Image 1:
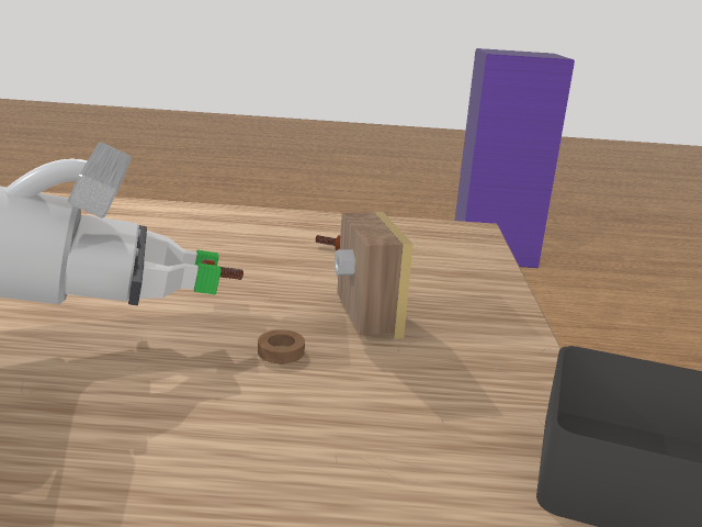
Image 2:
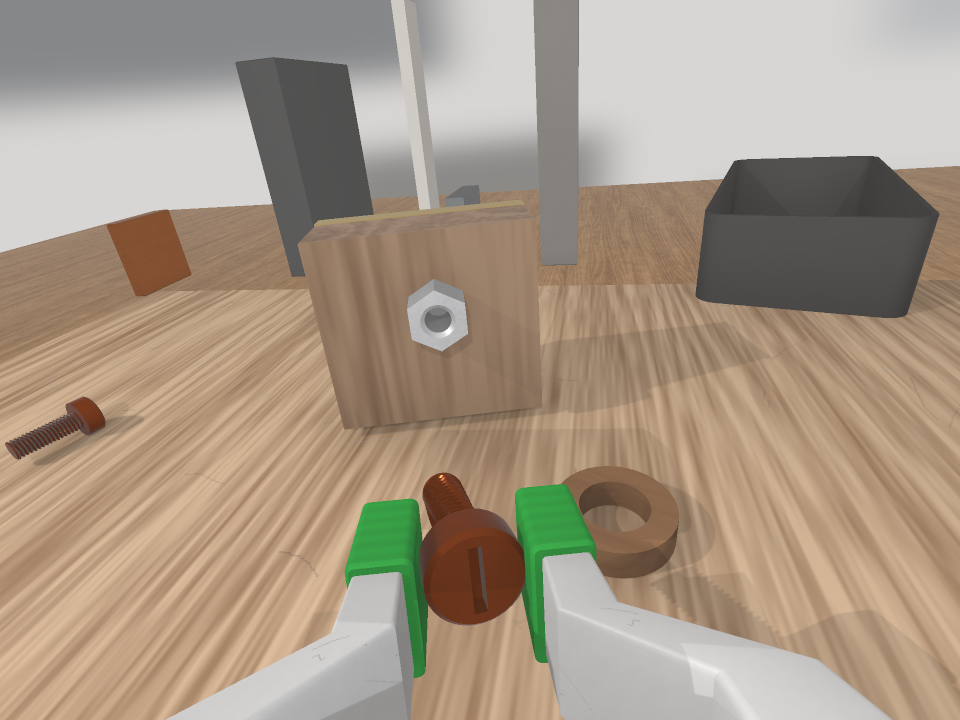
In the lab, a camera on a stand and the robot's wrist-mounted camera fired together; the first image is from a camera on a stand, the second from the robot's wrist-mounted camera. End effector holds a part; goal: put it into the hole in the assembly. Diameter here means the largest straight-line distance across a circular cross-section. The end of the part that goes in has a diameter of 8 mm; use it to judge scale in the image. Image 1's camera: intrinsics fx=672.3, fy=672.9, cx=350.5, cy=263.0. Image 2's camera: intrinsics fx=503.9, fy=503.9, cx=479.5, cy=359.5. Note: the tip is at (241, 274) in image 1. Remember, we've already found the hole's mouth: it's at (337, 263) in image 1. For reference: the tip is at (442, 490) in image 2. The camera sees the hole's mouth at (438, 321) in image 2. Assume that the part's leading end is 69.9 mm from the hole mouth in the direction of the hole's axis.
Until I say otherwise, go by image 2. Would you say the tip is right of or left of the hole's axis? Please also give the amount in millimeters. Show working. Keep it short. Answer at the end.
Tip at (442, 490), hole at (438, 321)
Gap along the axis ≈ 69.9 mm
Pushed straight in, it lands at (438, 340)
Its miss has a component of 0.5 px right
Scale that way ≈ 3.19 px/mm
Offset = 0.5 / 3.19 = 0.2 mm
Answer: Right, 0.2 mm
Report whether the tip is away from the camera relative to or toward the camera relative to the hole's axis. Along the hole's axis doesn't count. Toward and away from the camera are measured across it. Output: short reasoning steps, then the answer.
Image 2: tip at (442, 490), hole at (438, 321)
Image 1: tip at (241, 274), hole at (337, 263)
Let g be the gap along the axis, d the offset away from image 2's camera, and s the offset to the right in image 2
s ≈ 0.2 mm
In image 2 it looks 32.7 mm out along the axis: 0.38 g + 0.92 d = 32.7
In image 1 it looks 68.8 mm out along the axis: 0.97 g + 0.11 d - 0.2 s = 68.8
Solving: g = 70.2 mm, d = 6.5 mm
Answer: Away
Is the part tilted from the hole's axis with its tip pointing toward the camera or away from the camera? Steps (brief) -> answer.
Tip at (442, 490)
20 mm back along its center line: (464, 546)
If it were straight, that would be at (443, 576)
The difference has a component of 23.9 px toward the camera
At about 4.53 px/mm, that's 23.9 / 4.53 = 5.3 mm
Its rear end leans asin(5.3 / 20) = 15° that way, so its tip points away from the camera
Answer: Away
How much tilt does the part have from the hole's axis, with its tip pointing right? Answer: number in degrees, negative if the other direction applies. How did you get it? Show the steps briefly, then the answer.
Tip at (442, 490)
20 mm back along its center line: (464, 546)
If it were straight, that would be at (443, 576)
The difference has a component of 21.0 px right
At about 6.37 px/mm, that's 21.0 / 6.37 = 3.3 mm
Its rear end leans asin(3.3 / 20) = 9° that way, so its tip points left
Answer: -9
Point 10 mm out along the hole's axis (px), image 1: (323, 263)
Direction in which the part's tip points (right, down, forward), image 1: [0.86, 0.12, 0.49]
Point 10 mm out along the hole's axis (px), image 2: (438, 334)
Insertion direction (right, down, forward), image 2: [-0.08, -0.45, 0.89]
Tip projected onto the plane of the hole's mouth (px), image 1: (336, 270)
